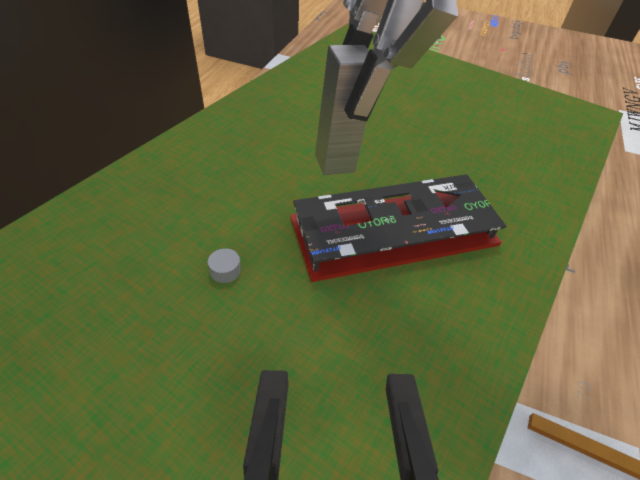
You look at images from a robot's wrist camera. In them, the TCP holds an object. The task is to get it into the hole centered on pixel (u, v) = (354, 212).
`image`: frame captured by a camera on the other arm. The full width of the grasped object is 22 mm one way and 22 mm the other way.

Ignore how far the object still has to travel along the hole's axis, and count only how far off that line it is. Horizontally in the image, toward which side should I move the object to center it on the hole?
The right.
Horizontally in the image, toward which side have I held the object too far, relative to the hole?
The left.
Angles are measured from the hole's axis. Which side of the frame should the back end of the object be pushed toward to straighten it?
Left
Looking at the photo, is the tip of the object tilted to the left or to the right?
To the left.
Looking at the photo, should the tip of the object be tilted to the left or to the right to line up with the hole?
To the right.
